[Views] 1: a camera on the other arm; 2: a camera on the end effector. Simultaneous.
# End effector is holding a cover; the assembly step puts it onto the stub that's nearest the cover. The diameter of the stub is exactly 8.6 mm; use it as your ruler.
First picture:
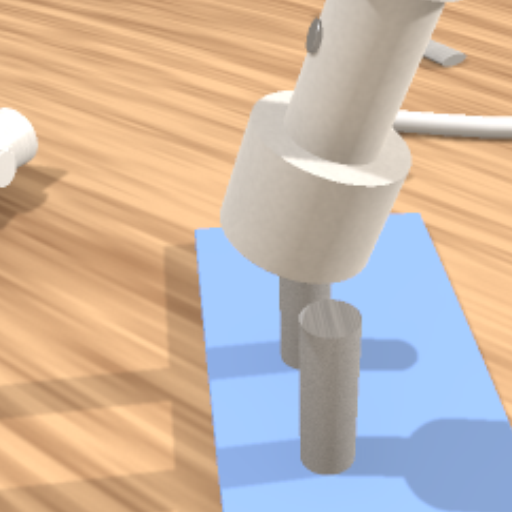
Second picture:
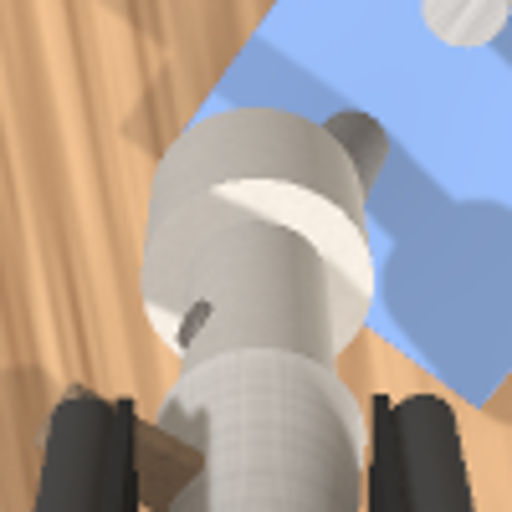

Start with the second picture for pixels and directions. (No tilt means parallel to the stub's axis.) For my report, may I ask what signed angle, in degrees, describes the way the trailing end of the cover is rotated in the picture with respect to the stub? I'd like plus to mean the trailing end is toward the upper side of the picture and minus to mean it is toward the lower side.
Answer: -14°
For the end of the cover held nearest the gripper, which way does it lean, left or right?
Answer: right
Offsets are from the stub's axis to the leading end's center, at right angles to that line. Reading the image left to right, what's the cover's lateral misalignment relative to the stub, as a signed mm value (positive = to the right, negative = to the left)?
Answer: -4.1 mm
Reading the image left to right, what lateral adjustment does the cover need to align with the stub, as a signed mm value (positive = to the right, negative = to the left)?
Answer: +4.1 mm
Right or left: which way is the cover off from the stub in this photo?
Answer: It's off to the left.
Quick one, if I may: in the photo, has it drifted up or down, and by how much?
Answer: Up, 2.5 mm
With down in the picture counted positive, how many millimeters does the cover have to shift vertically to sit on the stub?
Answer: 2.5 mm
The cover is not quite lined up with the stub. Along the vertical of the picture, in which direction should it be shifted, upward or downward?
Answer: Downward
